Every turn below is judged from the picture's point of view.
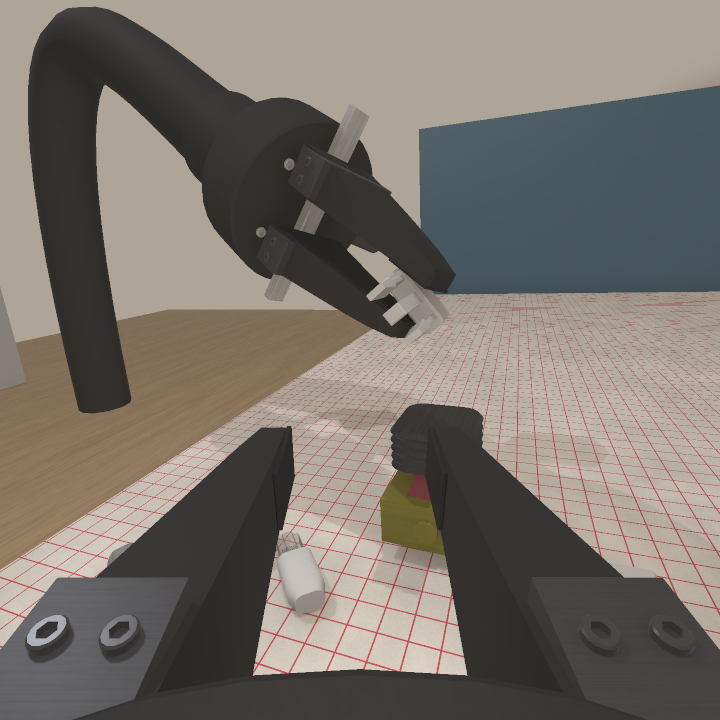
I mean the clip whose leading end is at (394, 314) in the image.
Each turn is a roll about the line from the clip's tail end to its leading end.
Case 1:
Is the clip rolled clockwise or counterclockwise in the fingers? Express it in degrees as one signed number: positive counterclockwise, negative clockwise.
-18

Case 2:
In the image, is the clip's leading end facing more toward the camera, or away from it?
toward

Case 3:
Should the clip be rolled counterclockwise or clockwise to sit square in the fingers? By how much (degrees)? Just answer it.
18° counterclockwise
